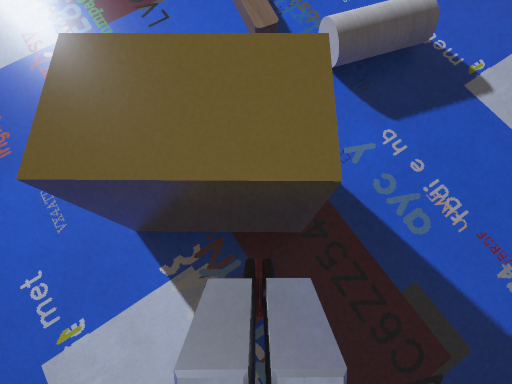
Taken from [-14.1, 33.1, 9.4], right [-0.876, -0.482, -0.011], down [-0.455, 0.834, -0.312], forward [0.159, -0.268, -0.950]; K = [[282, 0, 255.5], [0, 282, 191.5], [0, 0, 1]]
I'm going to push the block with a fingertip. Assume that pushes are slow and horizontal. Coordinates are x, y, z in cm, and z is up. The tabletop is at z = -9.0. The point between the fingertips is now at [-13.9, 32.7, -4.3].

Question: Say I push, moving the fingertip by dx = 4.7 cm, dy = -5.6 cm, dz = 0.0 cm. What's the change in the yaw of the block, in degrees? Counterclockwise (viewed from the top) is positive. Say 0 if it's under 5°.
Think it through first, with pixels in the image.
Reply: The push goes from [259, 275] to [232, 138].
In the image, it goes mostly up.
The center of mass is at [208, 156].
The push's line passes right of the center of mass.
Pushing up, right of the center of mass, turns it counterclockwise.
Answer: 28

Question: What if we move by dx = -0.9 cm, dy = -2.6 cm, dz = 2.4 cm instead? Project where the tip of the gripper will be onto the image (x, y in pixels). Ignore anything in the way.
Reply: [308, 226]

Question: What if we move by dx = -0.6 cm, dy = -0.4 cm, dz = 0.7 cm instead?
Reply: [275, 272]

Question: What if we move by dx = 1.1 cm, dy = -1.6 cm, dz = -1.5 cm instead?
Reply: [254, 238]

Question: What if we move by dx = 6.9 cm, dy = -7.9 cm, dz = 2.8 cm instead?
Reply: [210, 52]

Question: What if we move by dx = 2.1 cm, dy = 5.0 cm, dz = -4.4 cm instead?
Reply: [185, 338]

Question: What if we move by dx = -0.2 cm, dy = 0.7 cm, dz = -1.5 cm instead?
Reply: [257, 290]

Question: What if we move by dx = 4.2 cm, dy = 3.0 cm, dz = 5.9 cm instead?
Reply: [61, 292]
